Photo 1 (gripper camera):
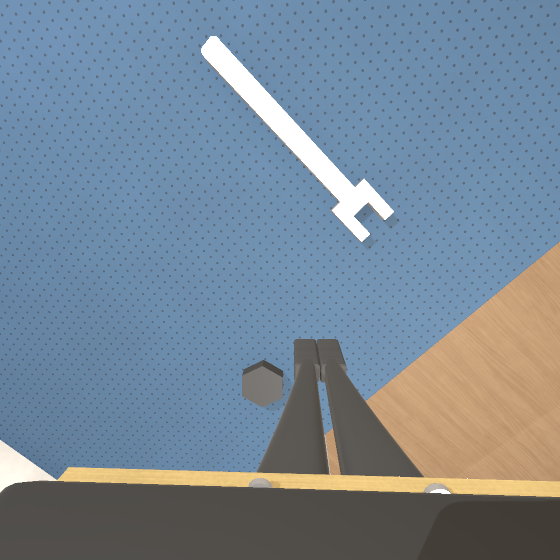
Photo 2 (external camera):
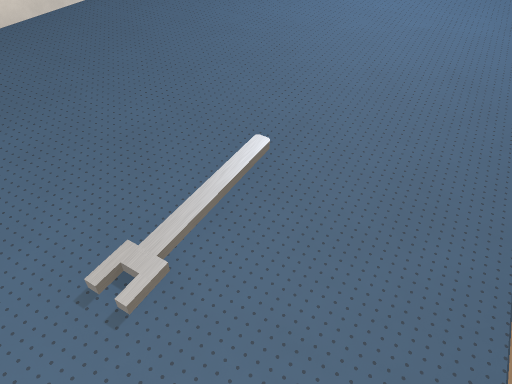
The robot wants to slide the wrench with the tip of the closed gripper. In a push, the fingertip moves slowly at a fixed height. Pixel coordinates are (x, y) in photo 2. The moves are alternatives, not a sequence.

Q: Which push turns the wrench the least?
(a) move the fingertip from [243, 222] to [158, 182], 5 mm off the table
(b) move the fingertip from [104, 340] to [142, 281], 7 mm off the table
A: (b)
